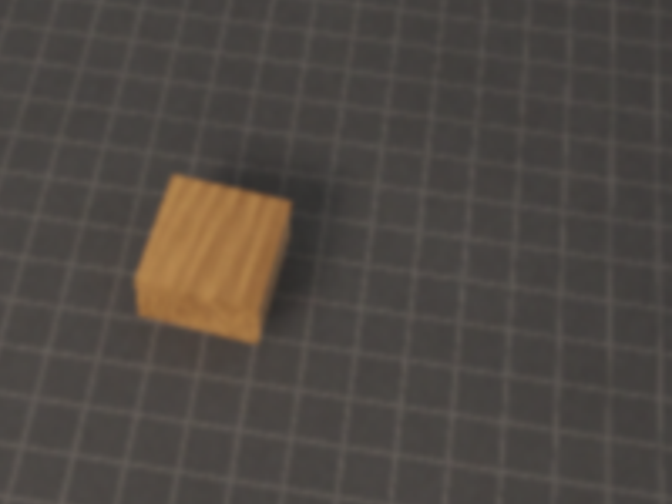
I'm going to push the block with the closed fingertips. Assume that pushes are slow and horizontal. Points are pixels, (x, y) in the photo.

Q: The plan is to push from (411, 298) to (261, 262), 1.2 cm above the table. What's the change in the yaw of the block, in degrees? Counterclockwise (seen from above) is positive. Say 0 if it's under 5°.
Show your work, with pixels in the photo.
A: In the photo, it goes mostly left.
The center of mass is at (215, 258). Projected to the push's height, it's at (215, 251).
The push's line passes through the center of mass.
Pushing left, through the center of mass, slides it with almost no turn.
Answer: 0
